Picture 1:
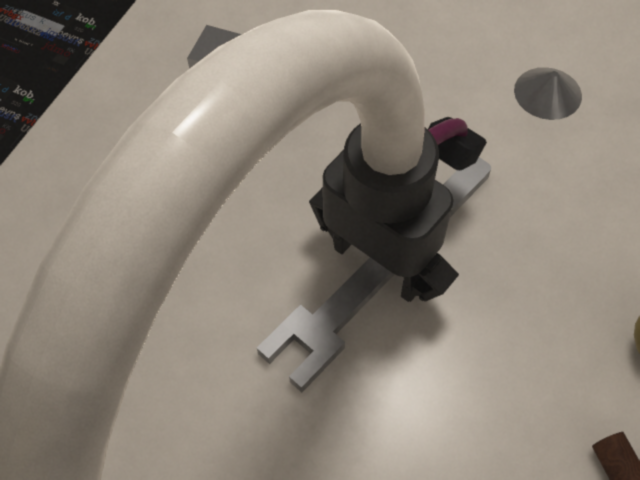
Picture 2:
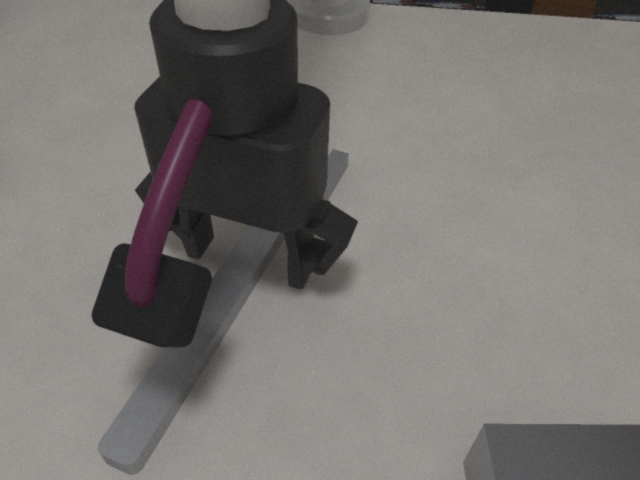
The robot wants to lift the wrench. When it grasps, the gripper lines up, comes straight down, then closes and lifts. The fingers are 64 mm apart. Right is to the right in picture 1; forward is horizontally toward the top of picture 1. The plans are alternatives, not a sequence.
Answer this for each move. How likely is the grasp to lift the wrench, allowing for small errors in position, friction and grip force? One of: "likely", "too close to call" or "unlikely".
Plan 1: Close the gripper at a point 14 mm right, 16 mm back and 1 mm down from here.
too close to call
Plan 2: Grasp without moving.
likely
